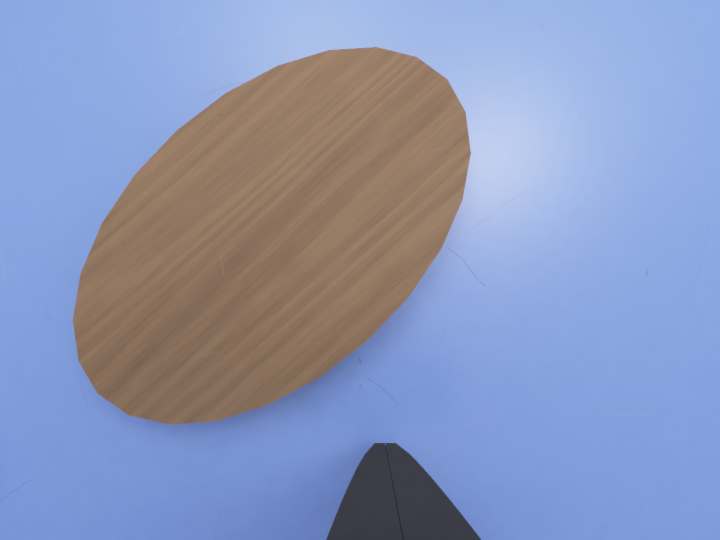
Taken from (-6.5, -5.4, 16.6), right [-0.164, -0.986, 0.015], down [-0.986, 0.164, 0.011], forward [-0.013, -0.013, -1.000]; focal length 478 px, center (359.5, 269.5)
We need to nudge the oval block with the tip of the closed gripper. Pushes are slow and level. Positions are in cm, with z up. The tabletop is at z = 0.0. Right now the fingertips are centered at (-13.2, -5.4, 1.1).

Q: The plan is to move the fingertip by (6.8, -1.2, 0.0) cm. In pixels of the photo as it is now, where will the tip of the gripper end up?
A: (386, 254)

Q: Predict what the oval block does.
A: It slides, and turns counterclockwise by about 20° (seen from above).
